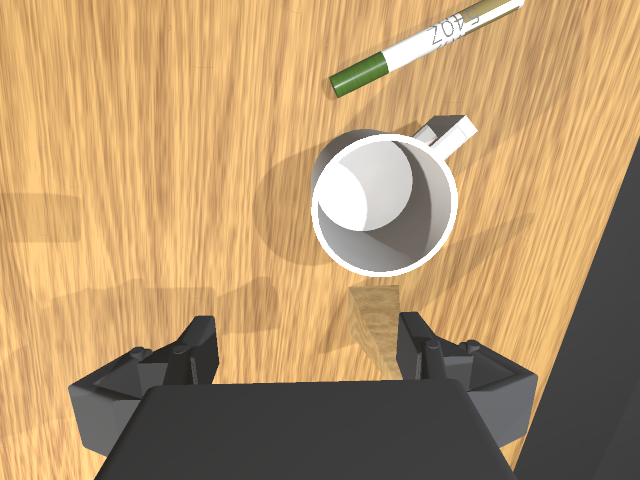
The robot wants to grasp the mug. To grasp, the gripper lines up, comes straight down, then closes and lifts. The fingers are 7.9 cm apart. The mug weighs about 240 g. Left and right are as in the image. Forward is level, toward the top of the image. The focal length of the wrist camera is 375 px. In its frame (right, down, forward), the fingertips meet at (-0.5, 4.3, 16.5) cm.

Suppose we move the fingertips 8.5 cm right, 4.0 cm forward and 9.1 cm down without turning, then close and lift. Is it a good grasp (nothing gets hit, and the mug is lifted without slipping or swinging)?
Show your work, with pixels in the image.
Open fingertips: (378, 204) and (500, 202)
Their height above the table: 6.9 cm
Way in: clear.
The fingers overlap it by 2.2 cm from their tips.
Width at the pads: 0.5 cm
Once gripped, the pads press on it about 5° from head-on.
Weight: about 240 g
Center of mass: (376, 186), 3.7 cm horizontally from the middle of where it's gripped
The pads can hold that.
Answer: Yes.

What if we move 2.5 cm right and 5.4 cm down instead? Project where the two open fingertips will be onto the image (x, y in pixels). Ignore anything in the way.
(282, 286) and (419, 284)

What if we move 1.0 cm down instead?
(222, 328) and (392, 324)

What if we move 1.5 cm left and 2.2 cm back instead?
(188, 383) and (361, 379)

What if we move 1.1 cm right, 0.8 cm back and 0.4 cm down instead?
(244, 349) and (416, 346)

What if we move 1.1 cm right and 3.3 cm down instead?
(253, 304) and (404, 301)

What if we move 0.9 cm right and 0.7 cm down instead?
(240, 331) and (412, 328)

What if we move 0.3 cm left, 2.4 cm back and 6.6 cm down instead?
(239, 313) and (366, 310)

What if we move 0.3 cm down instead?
(218, 337) and (395, 333)
